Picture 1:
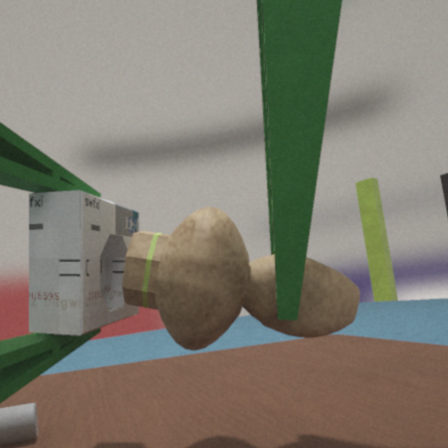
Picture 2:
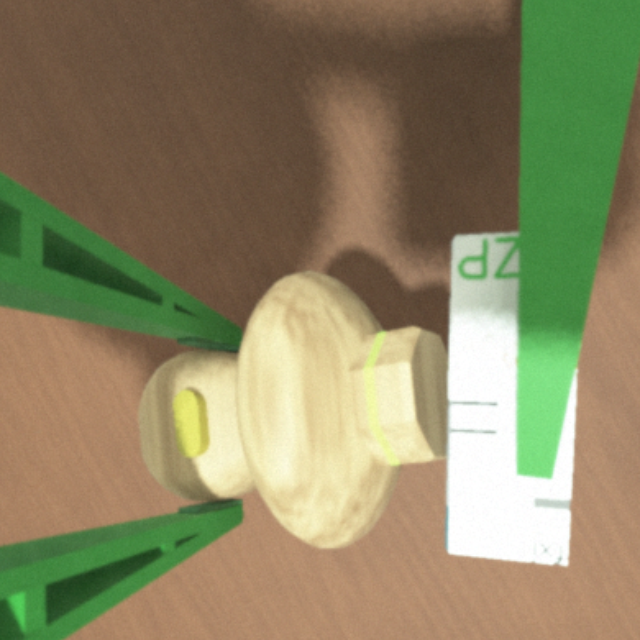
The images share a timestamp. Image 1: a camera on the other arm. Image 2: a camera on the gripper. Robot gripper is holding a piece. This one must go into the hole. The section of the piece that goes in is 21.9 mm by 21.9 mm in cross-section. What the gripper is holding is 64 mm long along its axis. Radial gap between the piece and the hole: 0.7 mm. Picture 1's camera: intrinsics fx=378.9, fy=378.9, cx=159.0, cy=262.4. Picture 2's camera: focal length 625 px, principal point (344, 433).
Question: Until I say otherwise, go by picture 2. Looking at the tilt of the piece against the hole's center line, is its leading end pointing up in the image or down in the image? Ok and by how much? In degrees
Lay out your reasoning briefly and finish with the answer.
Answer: Leading end at (436, 393)
50 mm back along its center line: (207, 426)
If it were straight, that would be at (178, 387)
The difference has a component of 39.2 px down in the image
At about 5.04 px/mm, that's 39.2 / 5.04 = 7.8 mm
Its rear end leans asin(7.8 / 50) = 9° that way, so its leading end points up in the image
Answer: 9° up
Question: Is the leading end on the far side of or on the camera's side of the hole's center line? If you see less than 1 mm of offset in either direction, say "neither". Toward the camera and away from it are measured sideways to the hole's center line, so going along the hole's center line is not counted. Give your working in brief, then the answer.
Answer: Picture 2: leading end at (436, 393), hole at (469, 393)
Picture 1: leading end at (131, 266), hole at (116, 272)
Let g be the gap along the axis, d the offset away from picture 2's camera, and s the offset downward in picture 2
s ≈ 0.2 mm
In picture 2 it looks 5.3 mm out along the axis: 0.99 g - 0.13 d = 5.3
In picture 1 it looks -1.9 mm across the axis (down is positive): 1.0 d - 0.1 s = -1.9
Solving: g = 5.1 mm, d = -1.9 mm
Answer: Camera's side
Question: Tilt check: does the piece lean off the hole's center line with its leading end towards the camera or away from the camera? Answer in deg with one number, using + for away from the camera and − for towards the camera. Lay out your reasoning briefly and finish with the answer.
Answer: Leading end at (436, 393)
50 mm back along its center line: (207, 426)
If it were straight, that would be at (178, 387)
The difference has a component of 23.6 px away from the camera
At about 2.79 px/mm, that's 23.6 / 2.79 = 8.5 mm
Its rear end leans asin(8.5 / 50) = 10° that way, so its leading end points towards the camera
Answer: -10
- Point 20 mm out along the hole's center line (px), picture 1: (179, 272)
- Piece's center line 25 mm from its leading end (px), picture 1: (213, 279)
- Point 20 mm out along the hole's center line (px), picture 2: (355, 391)
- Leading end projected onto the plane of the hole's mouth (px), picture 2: (468, 394)
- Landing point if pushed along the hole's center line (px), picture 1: (116, 266)
